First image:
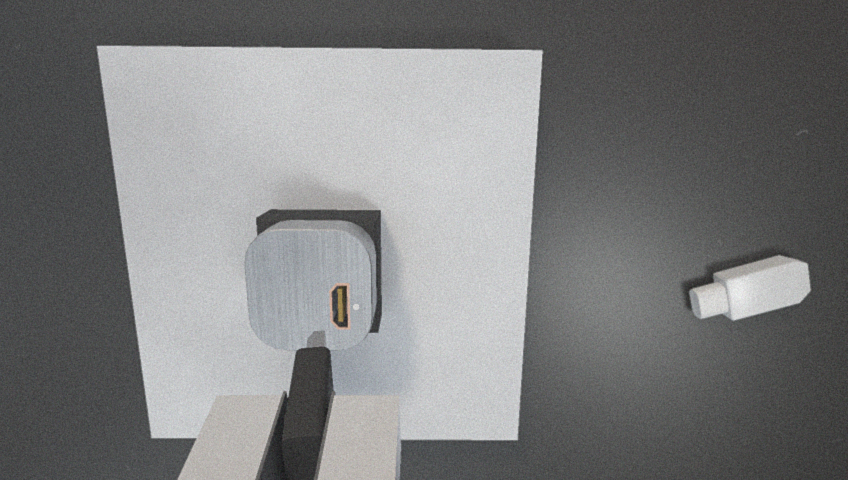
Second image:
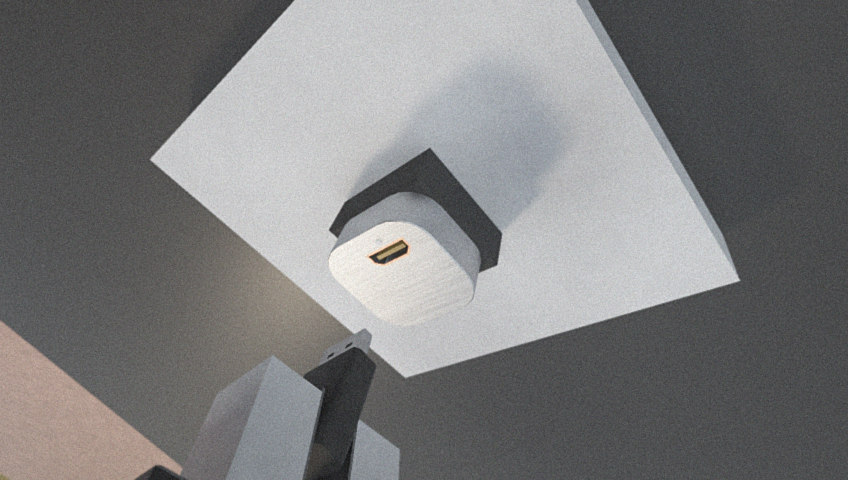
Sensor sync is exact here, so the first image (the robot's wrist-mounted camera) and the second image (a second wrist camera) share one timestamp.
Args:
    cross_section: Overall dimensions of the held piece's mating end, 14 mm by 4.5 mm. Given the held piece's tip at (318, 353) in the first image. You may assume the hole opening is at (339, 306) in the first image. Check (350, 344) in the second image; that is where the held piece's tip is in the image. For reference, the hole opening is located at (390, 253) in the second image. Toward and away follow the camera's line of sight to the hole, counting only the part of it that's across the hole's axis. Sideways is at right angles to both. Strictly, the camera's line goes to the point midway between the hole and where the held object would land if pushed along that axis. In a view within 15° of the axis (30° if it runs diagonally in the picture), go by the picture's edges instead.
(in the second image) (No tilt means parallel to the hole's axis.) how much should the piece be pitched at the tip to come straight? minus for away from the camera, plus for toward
+14°
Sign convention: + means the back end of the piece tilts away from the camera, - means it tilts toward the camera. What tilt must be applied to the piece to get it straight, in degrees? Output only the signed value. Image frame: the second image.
+14
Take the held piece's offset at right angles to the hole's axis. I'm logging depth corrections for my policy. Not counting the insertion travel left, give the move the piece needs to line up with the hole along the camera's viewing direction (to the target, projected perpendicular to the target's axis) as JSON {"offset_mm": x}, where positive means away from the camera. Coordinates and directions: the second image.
{"offset_mm": -0.8}
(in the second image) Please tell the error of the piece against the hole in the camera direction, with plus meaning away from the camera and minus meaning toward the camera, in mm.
+0.8 mm
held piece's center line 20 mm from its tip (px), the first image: (312, 412)
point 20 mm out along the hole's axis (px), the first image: (328, 333)
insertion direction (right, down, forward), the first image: [0.00, -0.23, 0.97]
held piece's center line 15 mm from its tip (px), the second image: (331, 389)
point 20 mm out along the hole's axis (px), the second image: (370, 303)
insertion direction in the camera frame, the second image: [0.23, -0.64, 0.73]
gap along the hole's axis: 33.7 mm
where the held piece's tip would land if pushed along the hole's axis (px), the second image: (387, 254)
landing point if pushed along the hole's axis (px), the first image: (339, 303)
